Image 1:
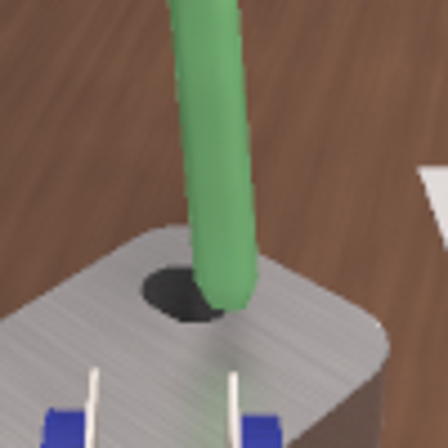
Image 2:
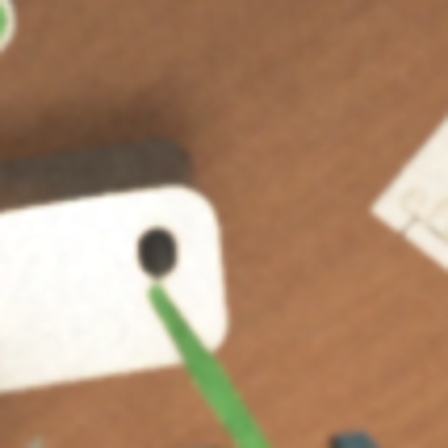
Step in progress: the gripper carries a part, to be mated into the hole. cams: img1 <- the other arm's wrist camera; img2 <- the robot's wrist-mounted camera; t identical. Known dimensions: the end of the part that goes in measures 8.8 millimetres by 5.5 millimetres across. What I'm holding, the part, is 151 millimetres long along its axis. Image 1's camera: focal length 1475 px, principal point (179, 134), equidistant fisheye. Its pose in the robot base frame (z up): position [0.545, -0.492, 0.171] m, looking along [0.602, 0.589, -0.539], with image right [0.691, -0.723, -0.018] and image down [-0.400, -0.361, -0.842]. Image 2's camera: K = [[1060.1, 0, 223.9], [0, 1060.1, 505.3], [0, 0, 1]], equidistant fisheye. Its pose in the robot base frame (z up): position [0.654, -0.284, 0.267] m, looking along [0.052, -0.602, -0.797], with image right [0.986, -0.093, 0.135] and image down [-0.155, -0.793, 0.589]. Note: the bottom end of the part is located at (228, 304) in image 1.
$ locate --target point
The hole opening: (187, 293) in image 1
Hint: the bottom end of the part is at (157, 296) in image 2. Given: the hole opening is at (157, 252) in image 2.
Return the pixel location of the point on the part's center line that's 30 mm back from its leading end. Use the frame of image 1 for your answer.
(211, 94)
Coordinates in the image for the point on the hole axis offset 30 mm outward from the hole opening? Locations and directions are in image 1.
(183, 111)
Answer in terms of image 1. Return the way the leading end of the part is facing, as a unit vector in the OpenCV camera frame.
[0.09, 0.93, 0.36]
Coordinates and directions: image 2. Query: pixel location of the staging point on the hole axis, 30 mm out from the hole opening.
(168, 308)
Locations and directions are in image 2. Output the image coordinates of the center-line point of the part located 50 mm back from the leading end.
(197, 357)
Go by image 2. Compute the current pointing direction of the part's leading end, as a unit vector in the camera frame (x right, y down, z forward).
[-0.21, -0.41, 0.89]
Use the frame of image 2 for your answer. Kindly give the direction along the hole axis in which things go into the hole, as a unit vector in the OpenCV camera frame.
[-0.13, -0.59, 0.80]
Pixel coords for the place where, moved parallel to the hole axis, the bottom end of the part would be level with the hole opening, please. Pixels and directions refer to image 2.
(155, 289)
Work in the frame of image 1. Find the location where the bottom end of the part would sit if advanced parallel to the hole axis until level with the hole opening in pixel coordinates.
(228, 327)
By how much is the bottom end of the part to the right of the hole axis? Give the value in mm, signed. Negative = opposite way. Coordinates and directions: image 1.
5.7
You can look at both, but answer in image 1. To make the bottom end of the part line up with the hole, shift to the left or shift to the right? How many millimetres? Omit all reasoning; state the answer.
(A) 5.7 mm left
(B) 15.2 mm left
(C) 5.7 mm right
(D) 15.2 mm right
A
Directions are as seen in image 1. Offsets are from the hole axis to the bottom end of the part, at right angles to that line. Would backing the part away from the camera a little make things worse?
No
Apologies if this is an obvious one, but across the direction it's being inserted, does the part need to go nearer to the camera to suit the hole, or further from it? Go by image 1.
further
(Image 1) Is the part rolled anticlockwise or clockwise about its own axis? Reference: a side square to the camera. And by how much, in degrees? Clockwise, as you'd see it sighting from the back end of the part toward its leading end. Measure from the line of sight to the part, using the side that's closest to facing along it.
clockwise, 22 degrees
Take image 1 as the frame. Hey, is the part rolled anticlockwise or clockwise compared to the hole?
anticlockwise
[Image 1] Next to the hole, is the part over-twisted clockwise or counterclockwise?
counterclockwise
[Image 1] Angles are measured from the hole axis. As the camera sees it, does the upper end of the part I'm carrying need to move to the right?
Yes
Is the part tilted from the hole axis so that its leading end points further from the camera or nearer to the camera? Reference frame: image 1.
nearer
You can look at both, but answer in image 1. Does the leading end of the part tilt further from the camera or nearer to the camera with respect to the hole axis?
nearer
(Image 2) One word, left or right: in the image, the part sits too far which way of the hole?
left
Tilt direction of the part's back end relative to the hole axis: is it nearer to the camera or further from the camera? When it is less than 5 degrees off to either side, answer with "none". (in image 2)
nearer
